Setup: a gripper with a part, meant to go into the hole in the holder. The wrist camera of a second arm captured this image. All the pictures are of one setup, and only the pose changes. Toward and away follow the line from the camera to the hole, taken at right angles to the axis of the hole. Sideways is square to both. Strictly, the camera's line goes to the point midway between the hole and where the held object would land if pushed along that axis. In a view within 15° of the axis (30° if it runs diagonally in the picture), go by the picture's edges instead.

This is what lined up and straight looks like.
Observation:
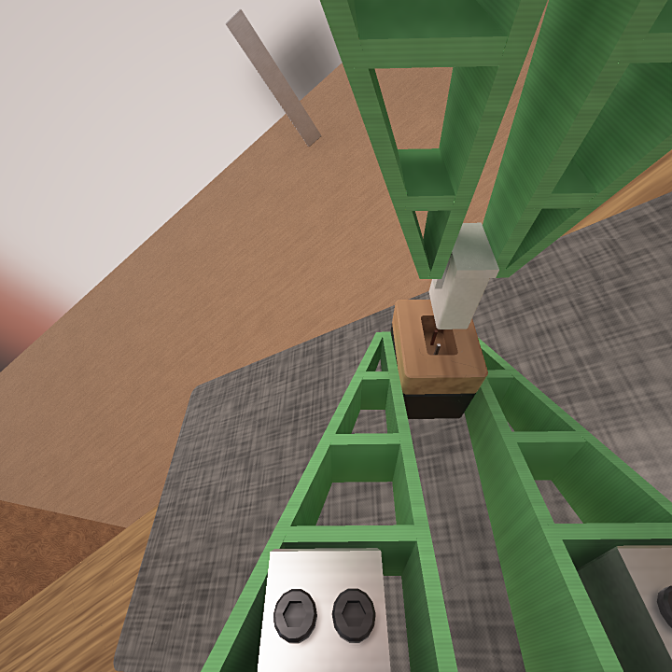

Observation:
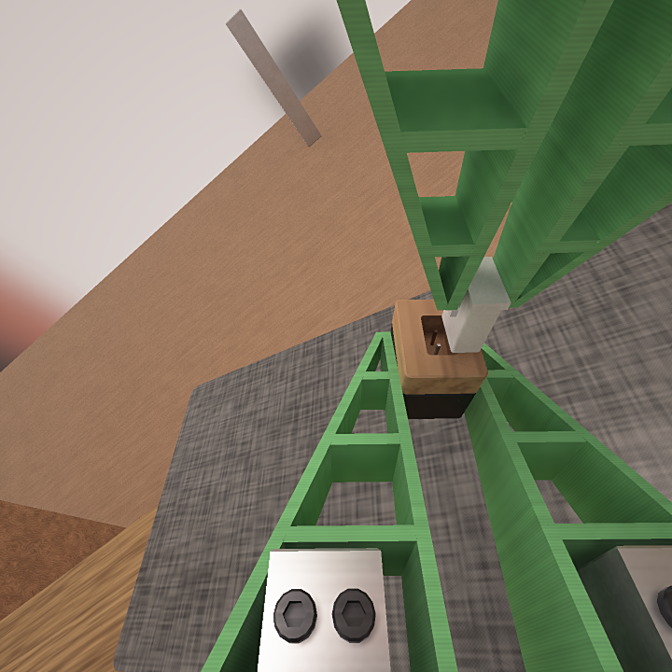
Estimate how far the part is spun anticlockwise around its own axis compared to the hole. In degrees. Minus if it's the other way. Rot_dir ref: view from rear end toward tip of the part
1

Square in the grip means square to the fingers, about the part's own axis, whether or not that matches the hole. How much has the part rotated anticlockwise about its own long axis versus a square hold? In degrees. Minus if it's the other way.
0

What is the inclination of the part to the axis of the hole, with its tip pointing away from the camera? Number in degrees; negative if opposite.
0

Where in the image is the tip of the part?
(459, 333)

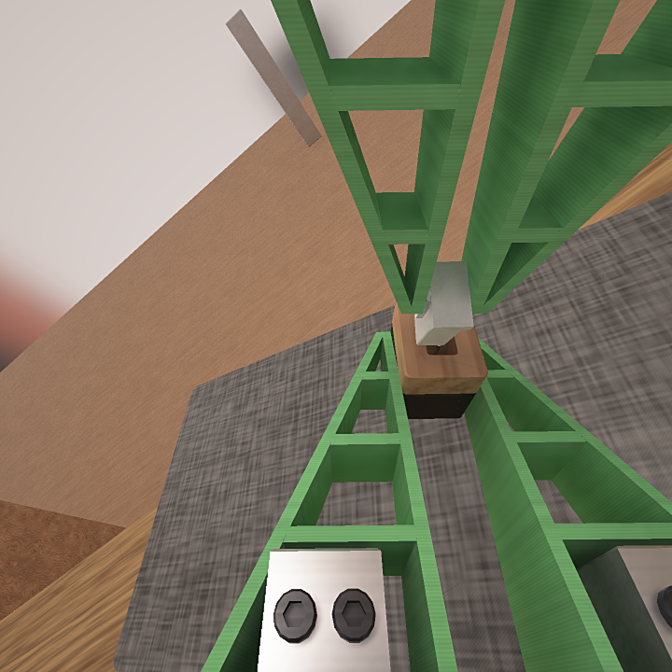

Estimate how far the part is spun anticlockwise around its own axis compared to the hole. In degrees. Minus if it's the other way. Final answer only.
0

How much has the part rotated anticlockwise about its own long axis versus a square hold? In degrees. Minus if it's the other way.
0

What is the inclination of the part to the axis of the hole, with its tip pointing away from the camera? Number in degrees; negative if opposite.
20

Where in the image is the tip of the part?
(428, 321)

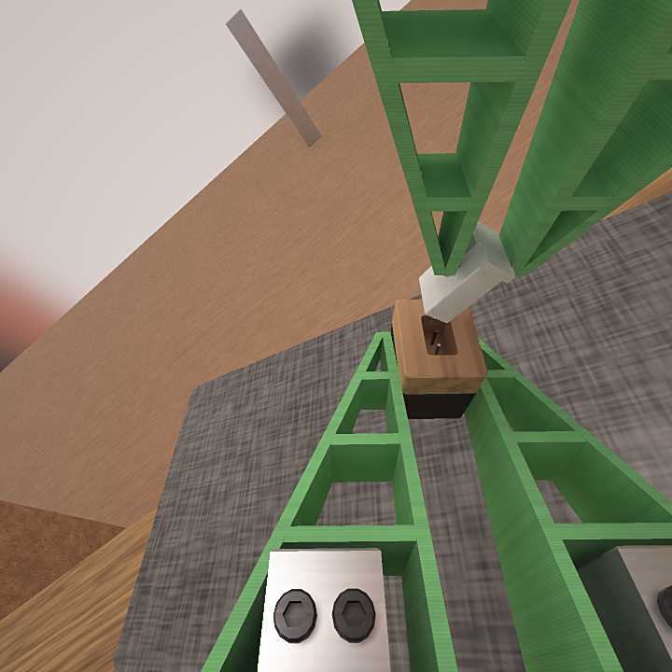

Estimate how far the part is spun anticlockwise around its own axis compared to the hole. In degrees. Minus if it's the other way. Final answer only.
-1

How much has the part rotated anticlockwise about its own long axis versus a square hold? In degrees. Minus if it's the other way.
0

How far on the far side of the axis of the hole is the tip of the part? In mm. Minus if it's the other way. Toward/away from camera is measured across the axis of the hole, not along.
2.3

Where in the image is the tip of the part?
(432, 300)

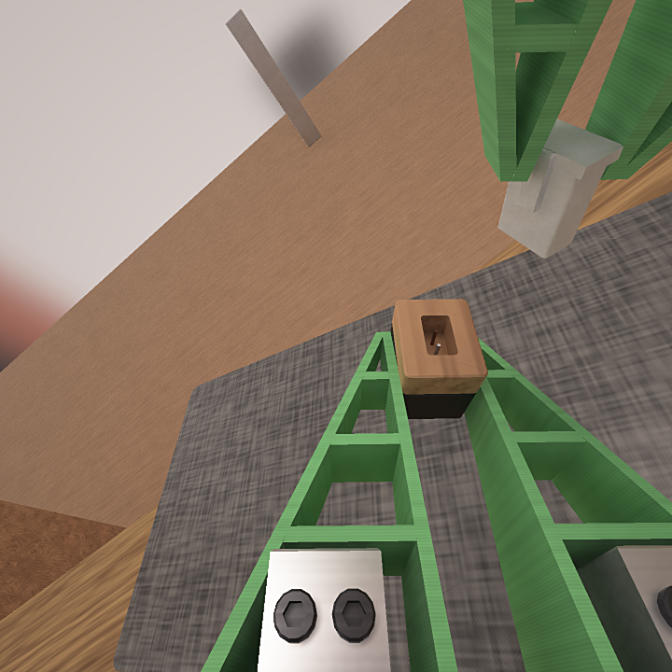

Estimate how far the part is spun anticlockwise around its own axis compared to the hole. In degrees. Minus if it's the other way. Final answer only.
29

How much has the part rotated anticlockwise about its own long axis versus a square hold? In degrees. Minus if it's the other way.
30

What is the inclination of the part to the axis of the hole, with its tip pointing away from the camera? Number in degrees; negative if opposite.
5

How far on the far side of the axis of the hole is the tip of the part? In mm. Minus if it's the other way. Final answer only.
8.1

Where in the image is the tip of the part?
(532, 235)

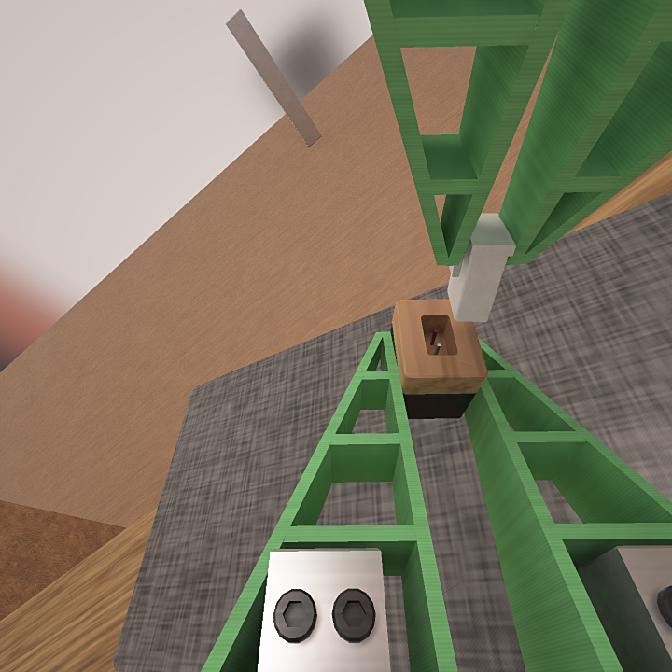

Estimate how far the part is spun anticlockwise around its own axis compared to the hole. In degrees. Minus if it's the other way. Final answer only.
-5

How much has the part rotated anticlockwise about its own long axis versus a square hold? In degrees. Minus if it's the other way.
-5

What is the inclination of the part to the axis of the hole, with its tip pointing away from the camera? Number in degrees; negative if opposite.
-10

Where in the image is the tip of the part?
(466, 305)

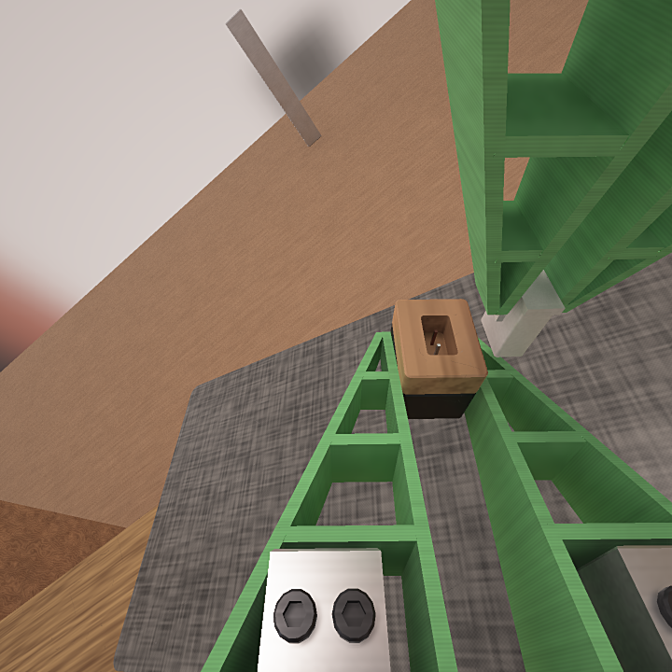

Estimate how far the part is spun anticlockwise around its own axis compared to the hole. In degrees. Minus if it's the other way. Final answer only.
3

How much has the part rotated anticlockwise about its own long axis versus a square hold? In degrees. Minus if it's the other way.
0

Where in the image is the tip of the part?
(500, 337)

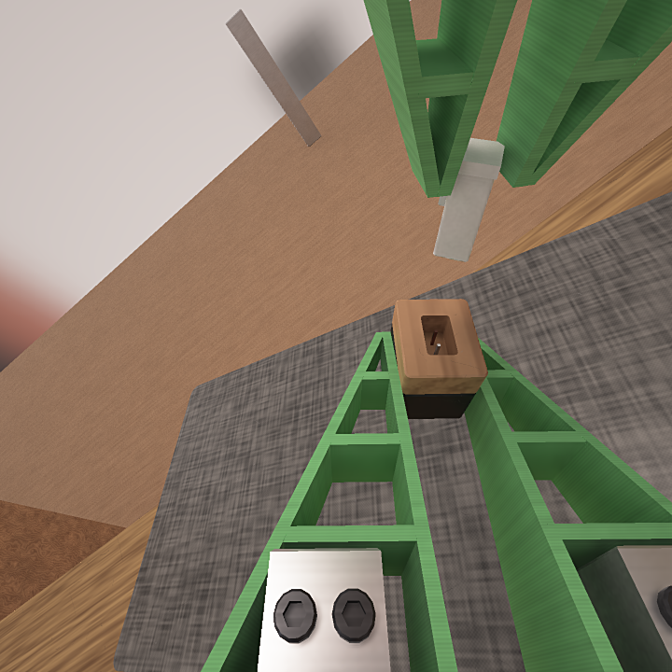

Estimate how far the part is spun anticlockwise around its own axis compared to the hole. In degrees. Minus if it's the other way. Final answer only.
-22

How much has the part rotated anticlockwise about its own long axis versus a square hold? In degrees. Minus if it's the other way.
-31

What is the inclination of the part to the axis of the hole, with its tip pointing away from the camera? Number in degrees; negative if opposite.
-10

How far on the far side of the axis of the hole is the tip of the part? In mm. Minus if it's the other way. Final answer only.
5.0

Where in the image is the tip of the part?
(454, 245)
